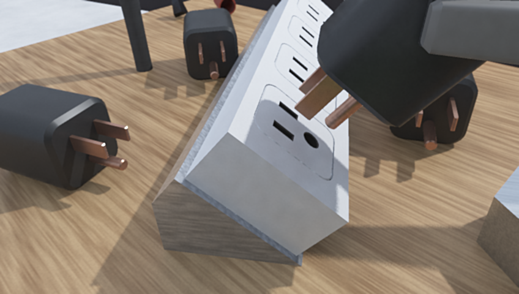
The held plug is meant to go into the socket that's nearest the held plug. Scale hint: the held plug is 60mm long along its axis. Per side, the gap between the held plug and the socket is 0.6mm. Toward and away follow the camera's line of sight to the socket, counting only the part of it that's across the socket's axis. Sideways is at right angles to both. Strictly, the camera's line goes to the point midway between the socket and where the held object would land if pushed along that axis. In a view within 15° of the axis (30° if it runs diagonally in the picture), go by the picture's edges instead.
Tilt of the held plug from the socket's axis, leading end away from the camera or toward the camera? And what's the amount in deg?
0°
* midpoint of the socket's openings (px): (298, 129)
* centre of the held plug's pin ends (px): (315, 113)
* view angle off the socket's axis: 63°
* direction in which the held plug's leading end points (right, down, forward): [-0.60, 0.58, 0.55]
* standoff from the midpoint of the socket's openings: 8 mm
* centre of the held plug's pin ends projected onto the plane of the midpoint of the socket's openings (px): (298, 129)
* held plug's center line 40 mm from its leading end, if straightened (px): (419, 17)
